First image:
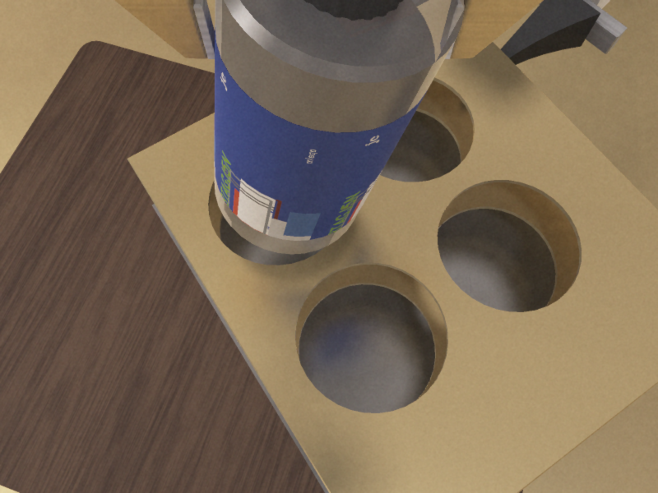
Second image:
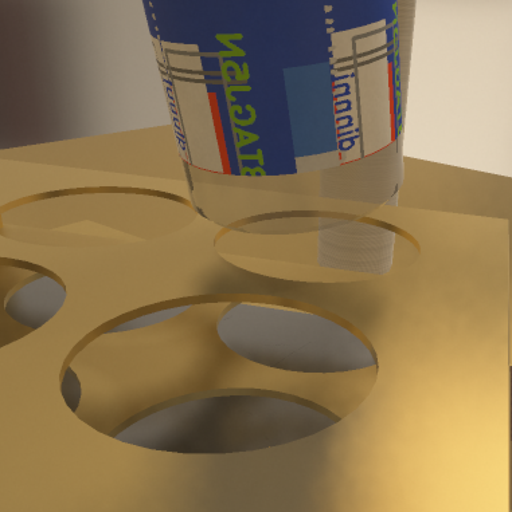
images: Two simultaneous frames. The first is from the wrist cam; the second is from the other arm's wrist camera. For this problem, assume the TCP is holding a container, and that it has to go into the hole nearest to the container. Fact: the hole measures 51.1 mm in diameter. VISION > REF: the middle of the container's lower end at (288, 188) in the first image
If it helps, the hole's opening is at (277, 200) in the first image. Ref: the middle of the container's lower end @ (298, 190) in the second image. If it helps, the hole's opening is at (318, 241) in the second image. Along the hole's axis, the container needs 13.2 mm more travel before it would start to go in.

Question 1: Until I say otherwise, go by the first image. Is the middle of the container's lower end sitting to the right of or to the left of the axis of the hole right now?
right

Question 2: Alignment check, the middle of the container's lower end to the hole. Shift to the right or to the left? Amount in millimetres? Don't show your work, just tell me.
4.4 mm left

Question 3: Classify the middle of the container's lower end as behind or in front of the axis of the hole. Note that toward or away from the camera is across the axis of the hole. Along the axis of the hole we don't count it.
in front

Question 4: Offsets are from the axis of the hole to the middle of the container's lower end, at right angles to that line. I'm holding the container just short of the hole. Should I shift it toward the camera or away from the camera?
I should shift it away from the camera.

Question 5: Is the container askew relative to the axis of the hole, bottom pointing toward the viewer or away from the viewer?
away

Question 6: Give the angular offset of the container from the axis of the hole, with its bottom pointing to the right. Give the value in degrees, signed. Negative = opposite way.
-11

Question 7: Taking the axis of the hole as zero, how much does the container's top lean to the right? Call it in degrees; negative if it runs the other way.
11
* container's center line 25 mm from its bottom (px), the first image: (298, 150)
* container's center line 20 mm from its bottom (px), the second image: (287, 105)
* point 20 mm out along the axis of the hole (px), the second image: (321, 161)
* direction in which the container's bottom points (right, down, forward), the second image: [0.07, 0.83, 0.55]
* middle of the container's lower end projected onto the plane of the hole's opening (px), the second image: (297, 242)
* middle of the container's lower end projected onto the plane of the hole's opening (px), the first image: (290, 205)
